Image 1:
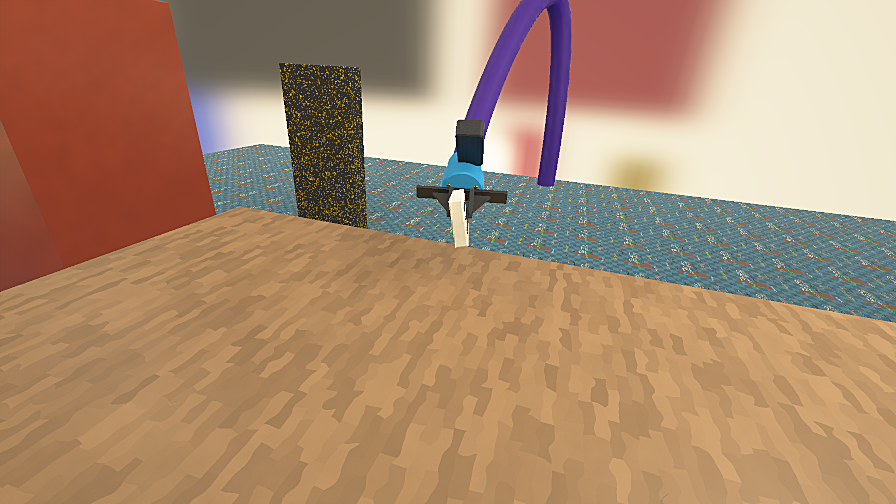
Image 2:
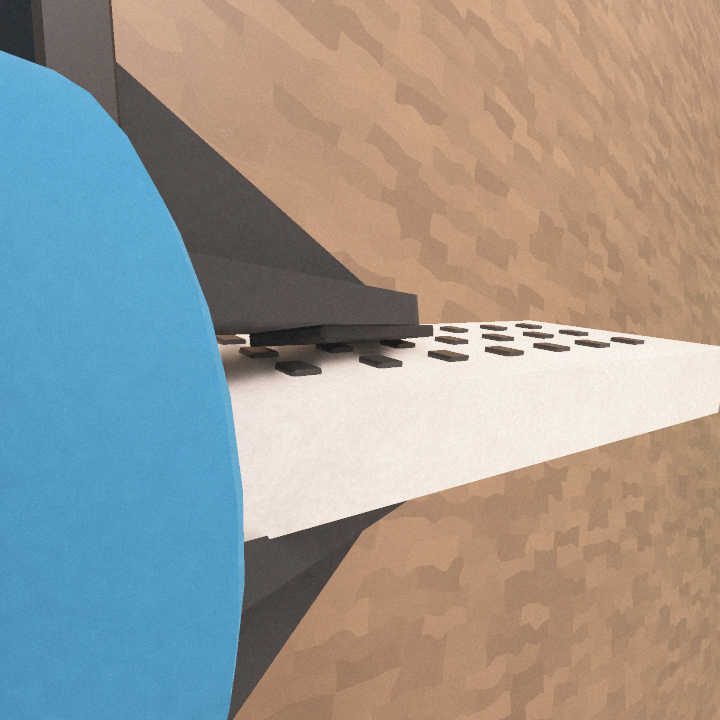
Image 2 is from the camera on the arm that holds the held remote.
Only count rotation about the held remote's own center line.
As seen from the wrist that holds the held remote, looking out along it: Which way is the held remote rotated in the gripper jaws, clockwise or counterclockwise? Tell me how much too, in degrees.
Clockwise, 11.9 degrees
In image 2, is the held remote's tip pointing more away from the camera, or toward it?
Away
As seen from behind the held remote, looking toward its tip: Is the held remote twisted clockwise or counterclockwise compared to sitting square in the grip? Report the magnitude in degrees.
Clockwise, 11.9 degrees
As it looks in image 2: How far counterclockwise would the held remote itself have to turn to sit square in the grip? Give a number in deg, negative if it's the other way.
11.9
